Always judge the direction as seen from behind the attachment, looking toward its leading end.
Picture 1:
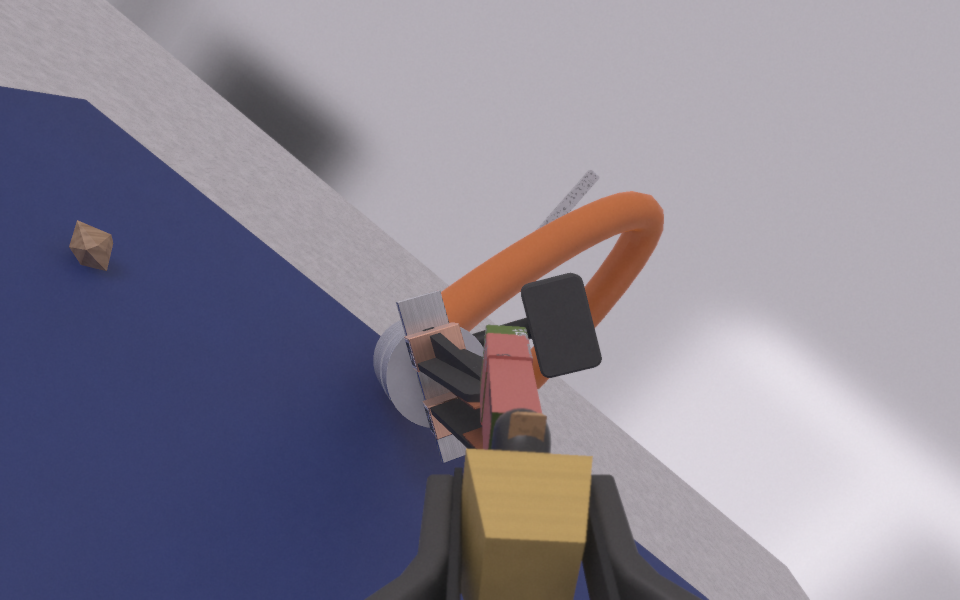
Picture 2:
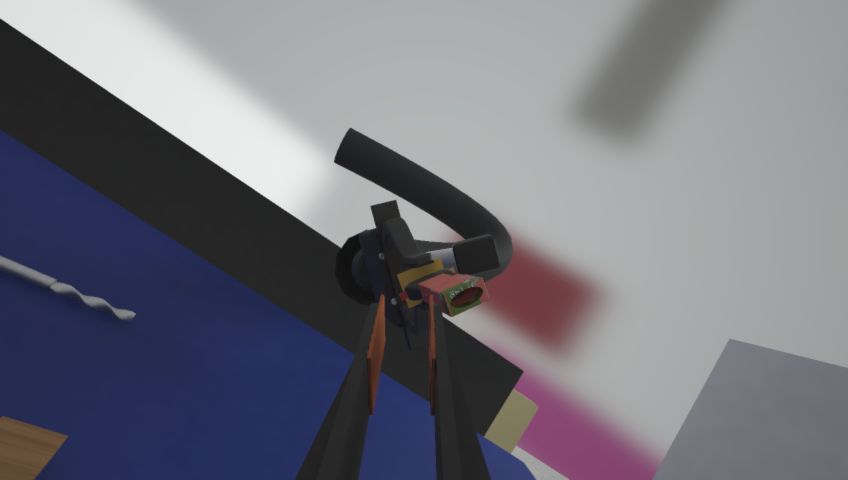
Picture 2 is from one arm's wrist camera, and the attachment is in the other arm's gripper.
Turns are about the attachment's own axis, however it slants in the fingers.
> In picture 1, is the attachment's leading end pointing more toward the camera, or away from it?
away

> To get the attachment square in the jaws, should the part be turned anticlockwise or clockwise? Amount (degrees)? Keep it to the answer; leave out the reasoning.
anticlockwise, 5 degrees
